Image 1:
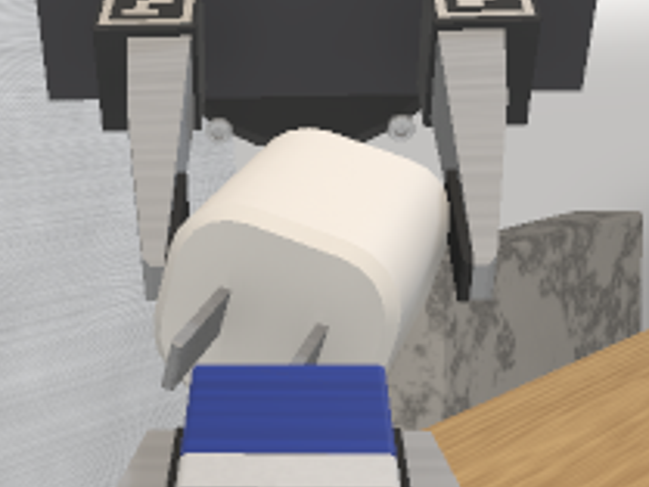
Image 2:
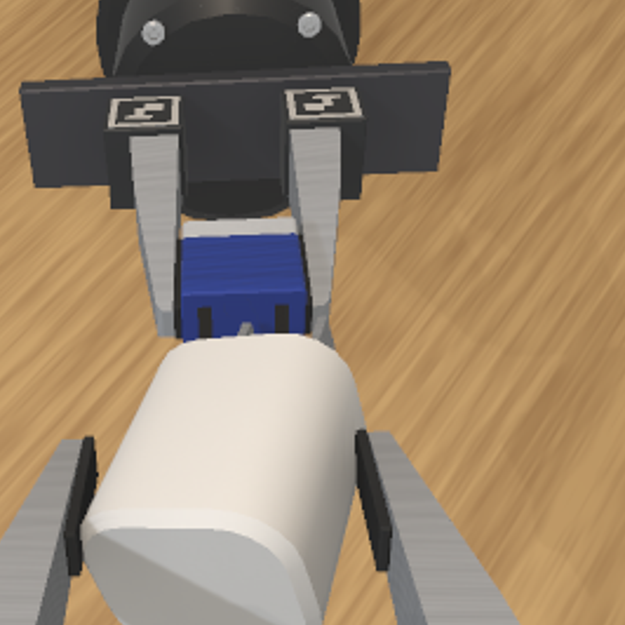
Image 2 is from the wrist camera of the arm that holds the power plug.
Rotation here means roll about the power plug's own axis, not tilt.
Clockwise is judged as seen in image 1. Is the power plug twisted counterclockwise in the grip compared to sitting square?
No

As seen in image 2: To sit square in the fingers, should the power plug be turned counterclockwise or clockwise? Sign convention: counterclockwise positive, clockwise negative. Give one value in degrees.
-15

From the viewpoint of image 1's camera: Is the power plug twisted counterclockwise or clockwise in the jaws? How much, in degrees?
15° clockwise

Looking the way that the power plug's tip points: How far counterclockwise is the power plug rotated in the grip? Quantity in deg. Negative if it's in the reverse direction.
15
